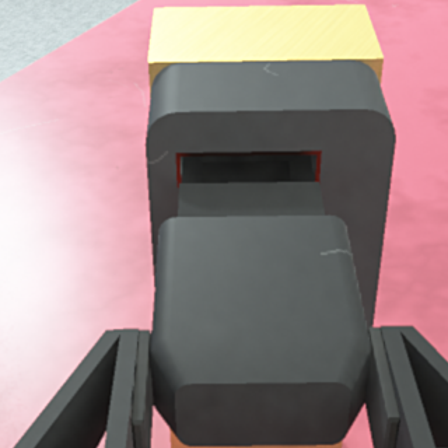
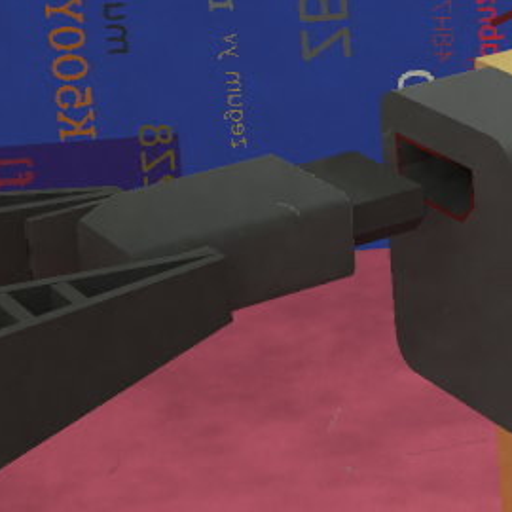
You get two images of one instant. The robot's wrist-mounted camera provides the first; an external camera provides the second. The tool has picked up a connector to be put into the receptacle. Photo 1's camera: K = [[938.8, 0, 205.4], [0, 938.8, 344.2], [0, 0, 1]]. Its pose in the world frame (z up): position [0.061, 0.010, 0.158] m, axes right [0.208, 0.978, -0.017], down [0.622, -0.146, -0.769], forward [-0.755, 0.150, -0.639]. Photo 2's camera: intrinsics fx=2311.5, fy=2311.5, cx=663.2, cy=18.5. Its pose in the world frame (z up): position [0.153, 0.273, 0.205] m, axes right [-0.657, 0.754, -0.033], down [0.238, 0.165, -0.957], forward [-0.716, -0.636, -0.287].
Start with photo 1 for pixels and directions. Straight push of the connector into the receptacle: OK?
Yes. It's lined up and straight, so slide it straight in.
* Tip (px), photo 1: x=248, y=204
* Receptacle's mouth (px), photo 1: x=248, y=179
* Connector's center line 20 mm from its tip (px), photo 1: x=254, y=287
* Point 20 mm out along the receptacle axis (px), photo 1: x=253, y=255
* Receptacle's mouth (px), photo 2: x=434, y=179
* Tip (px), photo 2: x=390, y=191
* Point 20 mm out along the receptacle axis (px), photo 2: x=311, y=213
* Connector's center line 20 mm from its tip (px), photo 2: x=264, y=226
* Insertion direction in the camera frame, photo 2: [0.80, -0.20, 0.57]
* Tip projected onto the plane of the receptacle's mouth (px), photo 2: x=434, y=179
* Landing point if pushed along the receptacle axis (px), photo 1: x=247, y=179
